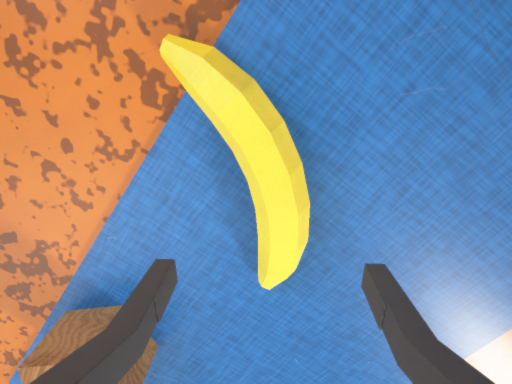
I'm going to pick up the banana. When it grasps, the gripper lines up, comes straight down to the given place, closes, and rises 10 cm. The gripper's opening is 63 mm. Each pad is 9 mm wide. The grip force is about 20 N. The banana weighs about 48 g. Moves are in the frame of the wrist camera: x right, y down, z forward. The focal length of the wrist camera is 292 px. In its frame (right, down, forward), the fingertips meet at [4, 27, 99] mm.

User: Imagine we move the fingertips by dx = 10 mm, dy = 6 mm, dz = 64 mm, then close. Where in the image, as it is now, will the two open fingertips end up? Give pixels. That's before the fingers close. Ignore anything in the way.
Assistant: [225, 250] and [339, 252]

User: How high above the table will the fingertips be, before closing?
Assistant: 4 mm

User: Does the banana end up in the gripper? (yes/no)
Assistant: yes

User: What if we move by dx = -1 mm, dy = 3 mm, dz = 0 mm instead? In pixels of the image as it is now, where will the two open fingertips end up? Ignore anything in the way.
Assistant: [173, 277] and [359, 282]

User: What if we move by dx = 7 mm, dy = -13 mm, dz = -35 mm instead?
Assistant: [166, 254] and [454, 260]

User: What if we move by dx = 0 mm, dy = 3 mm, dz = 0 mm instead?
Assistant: [176, 280] and [362, 284]

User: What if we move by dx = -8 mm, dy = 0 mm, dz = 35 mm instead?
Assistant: [180, 249] and [317, 252]

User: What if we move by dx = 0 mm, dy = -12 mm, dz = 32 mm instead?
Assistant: [195, 225] and [336, 227]
